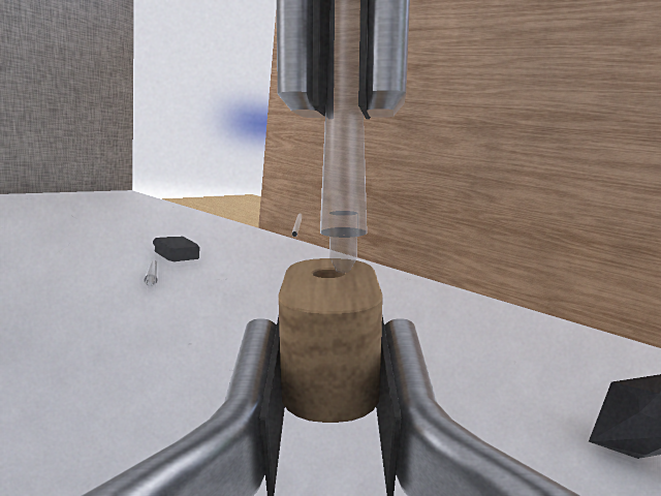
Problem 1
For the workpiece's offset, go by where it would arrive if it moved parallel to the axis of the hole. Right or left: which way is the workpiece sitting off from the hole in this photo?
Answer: right
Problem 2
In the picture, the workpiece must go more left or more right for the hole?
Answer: More left
